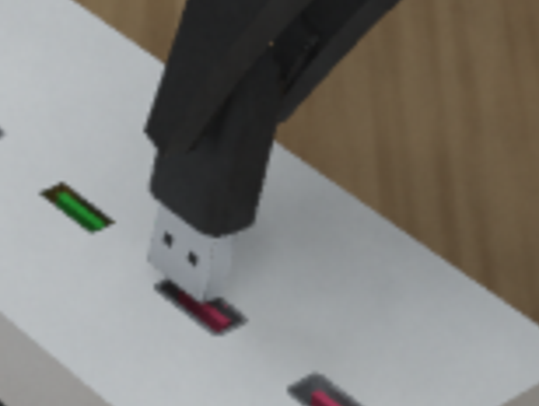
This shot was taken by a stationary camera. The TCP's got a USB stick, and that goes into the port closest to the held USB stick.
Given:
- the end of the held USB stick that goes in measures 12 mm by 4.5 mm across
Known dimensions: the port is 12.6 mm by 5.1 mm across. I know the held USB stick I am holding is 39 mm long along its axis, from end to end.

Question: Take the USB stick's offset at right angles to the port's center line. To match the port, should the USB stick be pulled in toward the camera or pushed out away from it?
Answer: Pulled in
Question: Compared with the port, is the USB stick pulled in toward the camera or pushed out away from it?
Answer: Pushed out
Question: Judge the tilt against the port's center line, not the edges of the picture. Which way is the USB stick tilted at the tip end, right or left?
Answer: Left
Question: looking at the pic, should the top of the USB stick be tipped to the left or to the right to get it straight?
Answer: left
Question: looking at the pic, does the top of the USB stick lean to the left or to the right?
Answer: right
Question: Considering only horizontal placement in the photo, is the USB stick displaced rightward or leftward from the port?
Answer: It's displaced leftward.
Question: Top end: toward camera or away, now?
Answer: away
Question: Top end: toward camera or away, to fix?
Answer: toward
